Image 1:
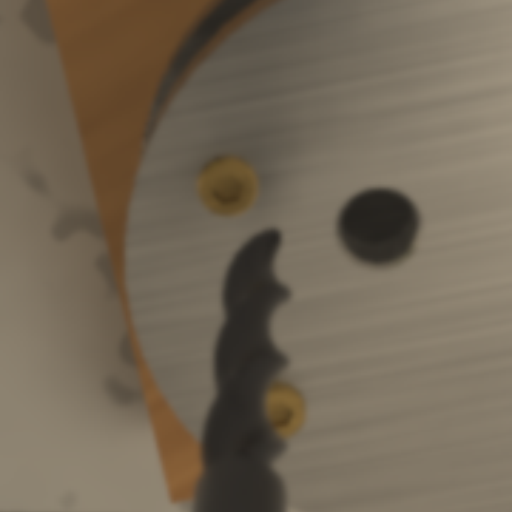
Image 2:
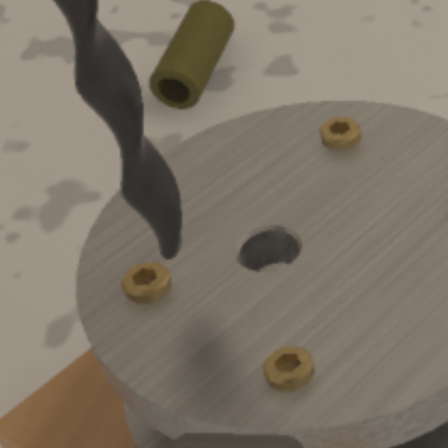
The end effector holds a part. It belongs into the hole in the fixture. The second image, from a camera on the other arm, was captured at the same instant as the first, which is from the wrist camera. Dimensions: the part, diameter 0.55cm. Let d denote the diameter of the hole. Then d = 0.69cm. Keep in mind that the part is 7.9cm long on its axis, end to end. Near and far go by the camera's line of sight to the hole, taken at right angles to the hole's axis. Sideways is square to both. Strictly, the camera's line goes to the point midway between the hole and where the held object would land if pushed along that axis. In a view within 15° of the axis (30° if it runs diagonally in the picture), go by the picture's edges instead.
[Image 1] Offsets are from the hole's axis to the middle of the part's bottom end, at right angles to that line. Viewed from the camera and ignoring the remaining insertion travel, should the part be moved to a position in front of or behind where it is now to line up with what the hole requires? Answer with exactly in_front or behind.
behind
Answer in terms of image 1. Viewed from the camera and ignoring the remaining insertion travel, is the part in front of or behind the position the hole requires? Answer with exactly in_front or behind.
in_front
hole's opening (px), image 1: [379, 229]
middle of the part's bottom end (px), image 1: [260, 255]
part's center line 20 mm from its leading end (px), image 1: [252, 345]
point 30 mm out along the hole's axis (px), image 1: [409, 365]
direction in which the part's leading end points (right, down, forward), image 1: [0.03, -0.32, 0.95]
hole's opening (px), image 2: [268, 248]
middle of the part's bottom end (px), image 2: [170, 241]
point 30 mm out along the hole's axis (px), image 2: [214, 37]
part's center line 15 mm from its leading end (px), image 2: [128, 136]
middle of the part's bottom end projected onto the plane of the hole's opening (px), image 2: [187, 291]
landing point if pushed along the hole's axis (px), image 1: [259, 224]
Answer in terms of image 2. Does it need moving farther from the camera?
Yes.
